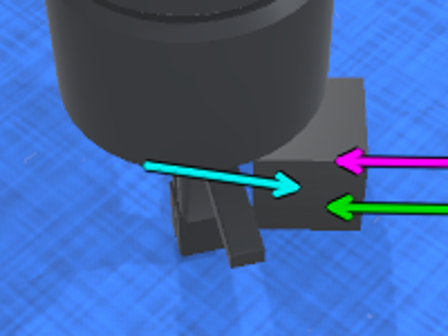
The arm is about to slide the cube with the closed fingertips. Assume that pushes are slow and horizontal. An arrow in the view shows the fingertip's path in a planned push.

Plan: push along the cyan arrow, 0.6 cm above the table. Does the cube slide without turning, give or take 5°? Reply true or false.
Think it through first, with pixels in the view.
The push goes from [146, 165] to [295, 187].
In the view, it goes mostly right.
The center of mass is at [307, 153]. Projected to the push's height, it's at [306, 175].
The push's line passes below the center of mass.
Pushing right, below the center of mass, turns it counterclockwise.
Answer: false
